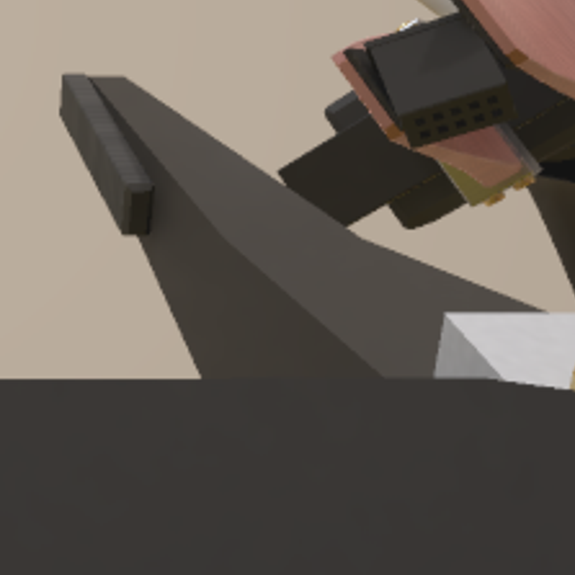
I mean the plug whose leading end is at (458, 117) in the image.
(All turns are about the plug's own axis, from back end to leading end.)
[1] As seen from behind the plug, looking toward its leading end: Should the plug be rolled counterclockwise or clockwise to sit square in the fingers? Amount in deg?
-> 18.0 degrees clockwise
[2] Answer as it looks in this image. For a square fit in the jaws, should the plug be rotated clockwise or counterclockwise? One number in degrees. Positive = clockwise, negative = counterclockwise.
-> -18.0
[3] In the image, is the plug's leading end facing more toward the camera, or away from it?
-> Toward
